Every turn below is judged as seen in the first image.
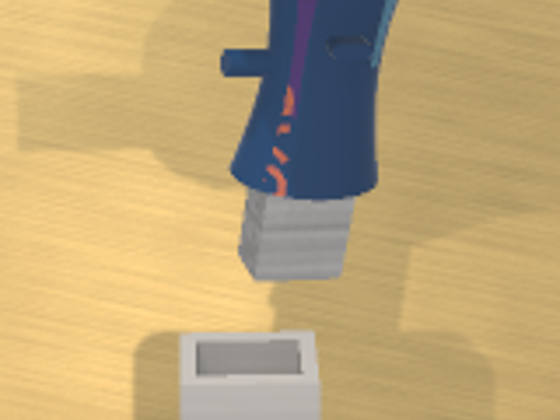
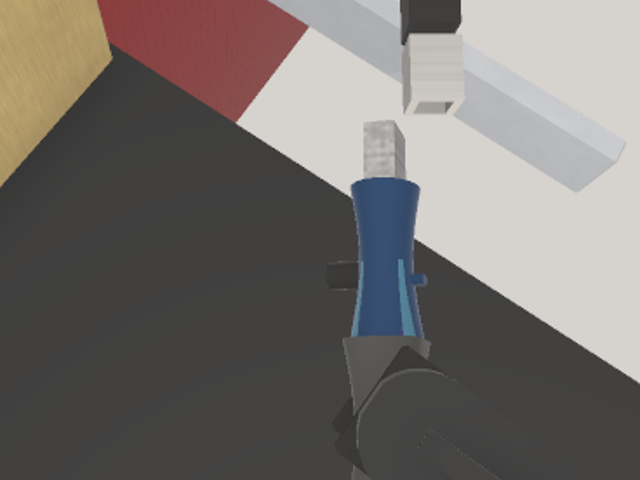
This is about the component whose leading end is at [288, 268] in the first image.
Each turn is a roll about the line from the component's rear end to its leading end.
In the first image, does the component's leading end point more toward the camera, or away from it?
away
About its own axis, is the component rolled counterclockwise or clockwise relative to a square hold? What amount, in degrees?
counterclockwise, 17 degrees
